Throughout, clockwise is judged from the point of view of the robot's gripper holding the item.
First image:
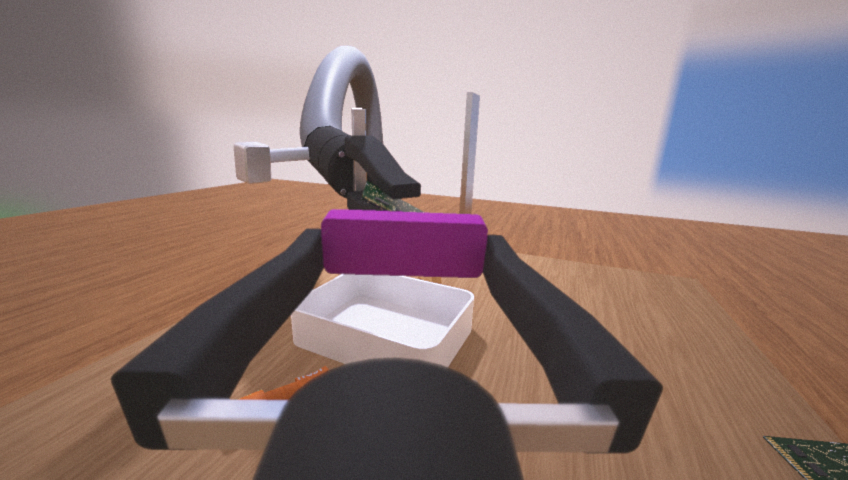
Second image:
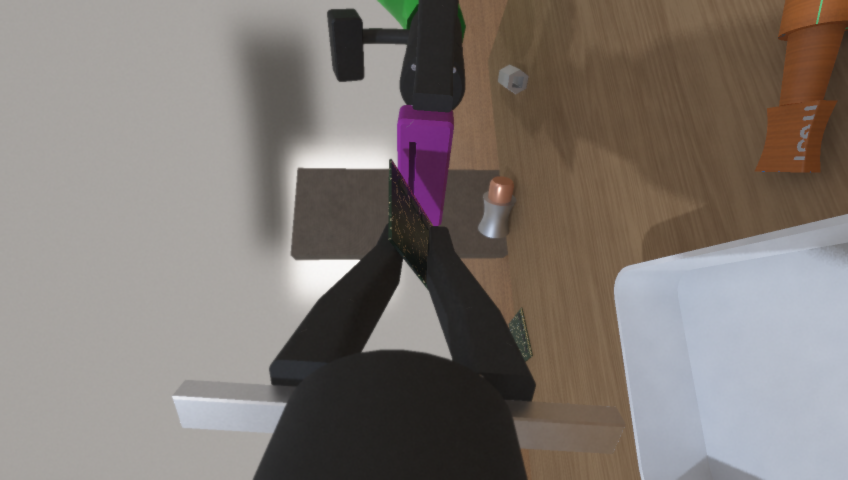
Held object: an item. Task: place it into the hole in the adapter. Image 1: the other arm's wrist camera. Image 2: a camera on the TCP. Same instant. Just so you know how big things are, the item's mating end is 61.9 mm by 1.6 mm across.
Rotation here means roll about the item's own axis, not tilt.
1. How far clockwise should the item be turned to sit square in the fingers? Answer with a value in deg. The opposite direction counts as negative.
28
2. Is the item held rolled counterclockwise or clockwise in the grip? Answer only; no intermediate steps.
counterclockwise
